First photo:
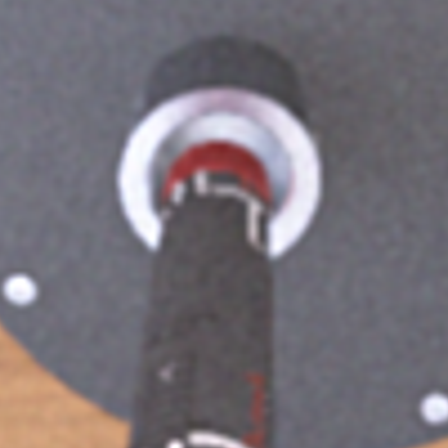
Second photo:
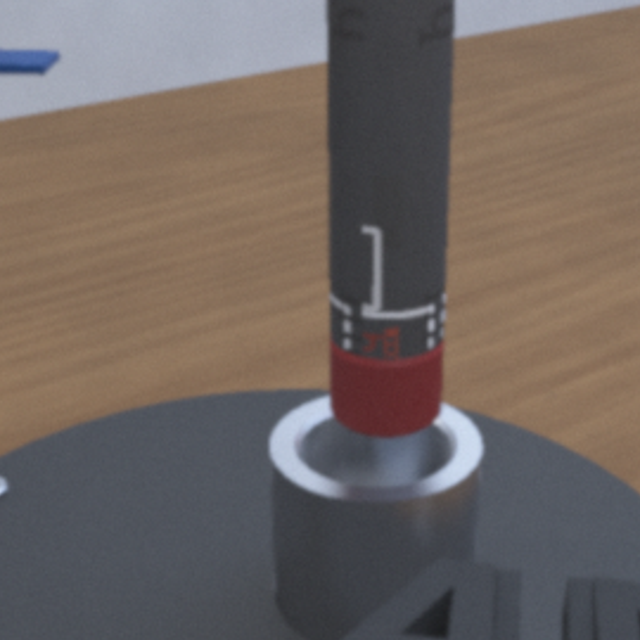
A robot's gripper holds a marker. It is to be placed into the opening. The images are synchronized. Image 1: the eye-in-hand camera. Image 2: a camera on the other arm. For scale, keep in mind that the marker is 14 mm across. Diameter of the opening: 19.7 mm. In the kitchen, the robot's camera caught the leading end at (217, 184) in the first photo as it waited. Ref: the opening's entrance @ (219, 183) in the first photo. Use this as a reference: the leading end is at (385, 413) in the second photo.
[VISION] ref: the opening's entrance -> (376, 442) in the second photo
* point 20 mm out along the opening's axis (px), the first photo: (215, 247)
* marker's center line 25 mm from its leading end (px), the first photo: (212, 269)
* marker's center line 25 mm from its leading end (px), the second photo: (388, 228)
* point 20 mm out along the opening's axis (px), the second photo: (377, 301)
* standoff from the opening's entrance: 5.3 mm
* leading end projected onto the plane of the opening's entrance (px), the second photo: (385, 449)
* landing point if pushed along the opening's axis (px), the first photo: (218, 169)
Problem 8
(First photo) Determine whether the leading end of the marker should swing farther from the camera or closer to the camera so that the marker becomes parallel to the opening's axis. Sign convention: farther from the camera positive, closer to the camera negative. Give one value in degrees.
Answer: 0.0
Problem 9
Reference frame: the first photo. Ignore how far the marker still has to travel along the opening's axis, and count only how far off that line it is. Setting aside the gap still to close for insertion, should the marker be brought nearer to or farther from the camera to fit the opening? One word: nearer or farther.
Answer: farther
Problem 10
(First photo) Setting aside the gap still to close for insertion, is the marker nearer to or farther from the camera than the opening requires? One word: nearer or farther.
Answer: nearer
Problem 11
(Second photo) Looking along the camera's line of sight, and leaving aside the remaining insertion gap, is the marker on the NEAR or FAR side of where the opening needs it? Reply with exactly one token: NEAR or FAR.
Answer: NEAR
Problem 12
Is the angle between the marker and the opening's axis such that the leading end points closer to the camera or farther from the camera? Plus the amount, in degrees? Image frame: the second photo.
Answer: 0.0 degrees
